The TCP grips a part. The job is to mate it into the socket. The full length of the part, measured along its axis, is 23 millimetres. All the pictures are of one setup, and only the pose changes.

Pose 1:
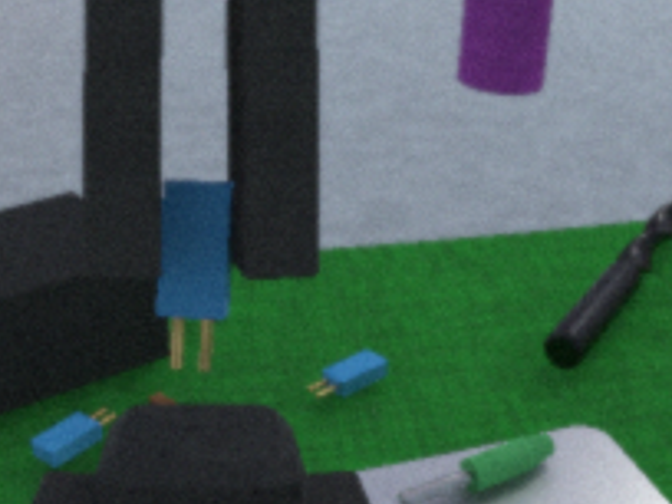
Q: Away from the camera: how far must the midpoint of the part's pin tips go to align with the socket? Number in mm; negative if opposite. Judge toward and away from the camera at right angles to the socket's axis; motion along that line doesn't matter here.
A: -1.3
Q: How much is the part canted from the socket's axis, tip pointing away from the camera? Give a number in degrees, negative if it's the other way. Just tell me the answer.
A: -1
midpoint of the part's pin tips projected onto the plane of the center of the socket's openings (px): [190, 425]
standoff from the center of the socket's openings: 7.1 mm

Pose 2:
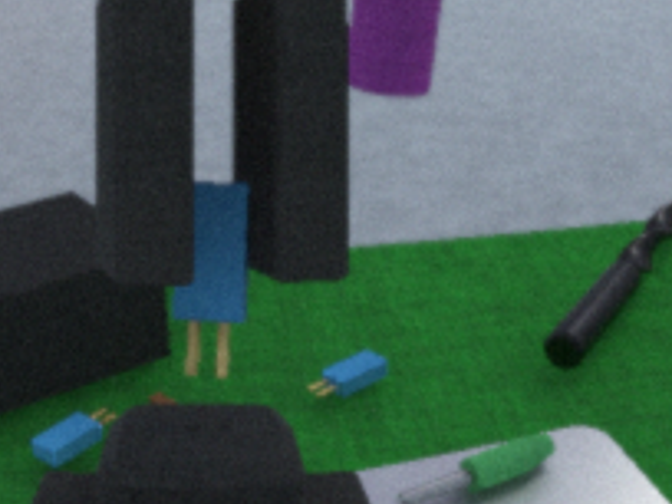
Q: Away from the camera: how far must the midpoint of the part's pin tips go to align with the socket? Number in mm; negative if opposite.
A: 2.3
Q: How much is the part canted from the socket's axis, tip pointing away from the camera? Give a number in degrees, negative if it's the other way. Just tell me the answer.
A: -10
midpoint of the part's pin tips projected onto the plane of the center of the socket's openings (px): [206, 433]
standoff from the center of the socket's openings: 7.1 mm

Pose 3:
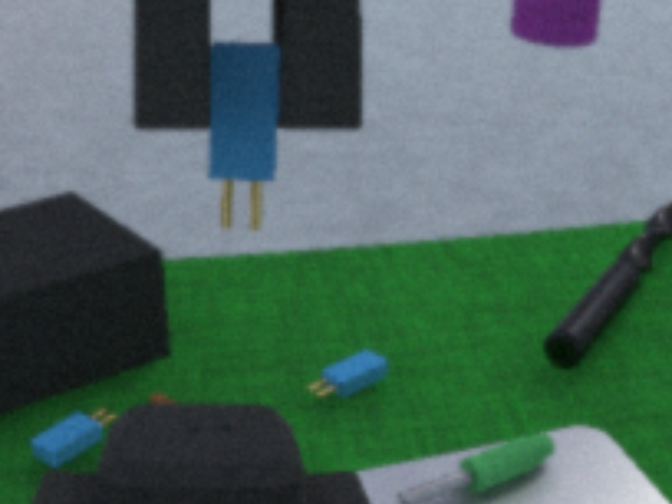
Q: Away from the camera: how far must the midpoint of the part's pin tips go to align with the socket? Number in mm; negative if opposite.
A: -5.2
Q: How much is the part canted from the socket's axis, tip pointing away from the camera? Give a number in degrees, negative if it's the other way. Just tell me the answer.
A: 9
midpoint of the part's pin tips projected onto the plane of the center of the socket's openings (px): [240, 416]
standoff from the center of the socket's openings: 23.7 mm
